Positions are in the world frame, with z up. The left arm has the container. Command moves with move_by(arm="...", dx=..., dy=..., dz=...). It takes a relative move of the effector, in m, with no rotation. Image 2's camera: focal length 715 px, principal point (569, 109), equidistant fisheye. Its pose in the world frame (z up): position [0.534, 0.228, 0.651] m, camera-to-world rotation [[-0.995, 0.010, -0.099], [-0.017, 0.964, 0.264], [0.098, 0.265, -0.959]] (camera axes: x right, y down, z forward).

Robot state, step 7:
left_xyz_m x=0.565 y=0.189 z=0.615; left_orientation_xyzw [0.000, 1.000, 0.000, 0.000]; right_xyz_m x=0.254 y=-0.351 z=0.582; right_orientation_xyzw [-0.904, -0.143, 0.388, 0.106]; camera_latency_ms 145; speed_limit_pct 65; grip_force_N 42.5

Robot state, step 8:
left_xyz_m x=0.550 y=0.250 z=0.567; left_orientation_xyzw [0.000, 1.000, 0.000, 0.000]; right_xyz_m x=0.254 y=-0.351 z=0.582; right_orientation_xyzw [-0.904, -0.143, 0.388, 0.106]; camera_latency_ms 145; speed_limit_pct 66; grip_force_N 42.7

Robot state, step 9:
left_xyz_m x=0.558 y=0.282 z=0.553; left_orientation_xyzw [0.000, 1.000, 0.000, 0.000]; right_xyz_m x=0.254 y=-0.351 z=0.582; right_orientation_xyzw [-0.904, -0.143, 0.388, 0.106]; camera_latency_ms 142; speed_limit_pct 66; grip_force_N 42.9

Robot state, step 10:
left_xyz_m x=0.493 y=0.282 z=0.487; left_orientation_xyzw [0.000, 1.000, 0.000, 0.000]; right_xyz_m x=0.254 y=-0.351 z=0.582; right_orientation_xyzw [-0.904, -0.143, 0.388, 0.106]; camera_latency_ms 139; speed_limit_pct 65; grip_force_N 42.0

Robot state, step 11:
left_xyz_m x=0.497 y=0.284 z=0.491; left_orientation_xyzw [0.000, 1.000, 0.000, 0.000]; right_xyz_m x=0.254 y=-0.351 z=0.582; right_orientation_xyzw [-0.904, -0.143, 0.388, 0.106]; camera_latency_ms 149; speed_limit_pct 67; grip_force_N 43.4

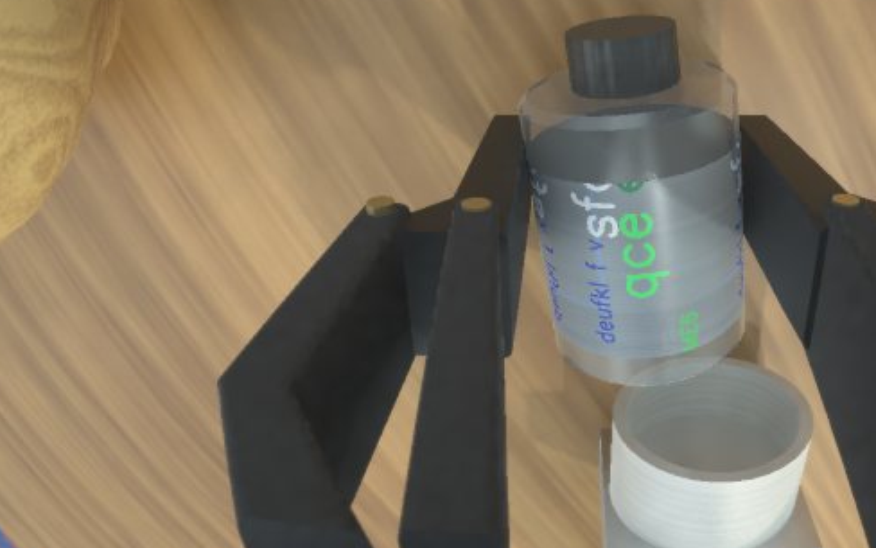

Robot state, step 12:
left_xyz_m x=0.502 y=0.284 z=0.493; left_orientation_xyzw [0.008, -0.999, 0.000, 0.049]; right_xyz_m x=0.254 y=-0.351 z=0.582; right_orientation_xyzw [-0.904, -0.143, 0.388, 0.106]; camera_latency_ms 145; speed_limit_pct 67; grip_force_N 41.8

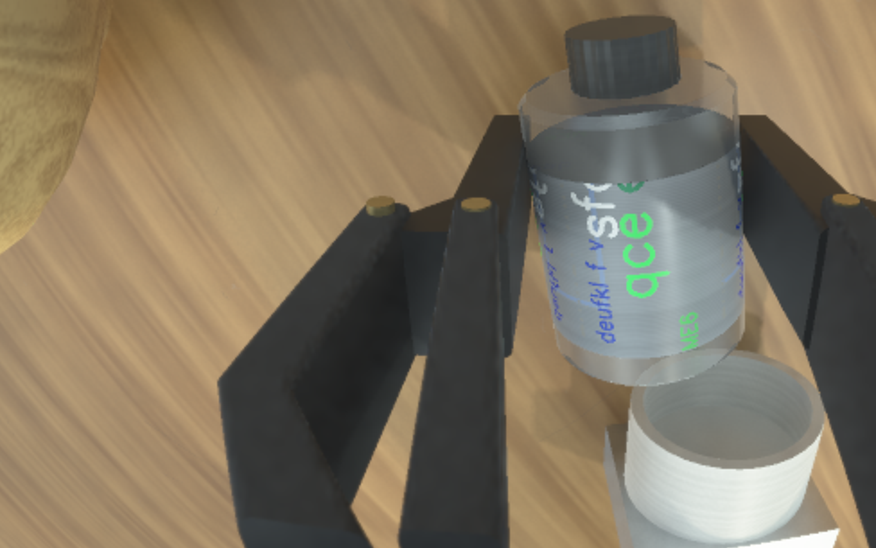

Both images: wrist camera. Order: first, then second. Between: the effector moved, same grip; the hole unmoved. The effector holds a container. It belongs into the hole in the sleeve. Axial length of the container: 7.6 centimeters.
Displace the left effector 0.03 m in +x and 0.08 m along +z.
move_by(arm="left", dx=0.030, dy=0.000, dz=0.080)
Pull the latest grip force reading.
41.8 N
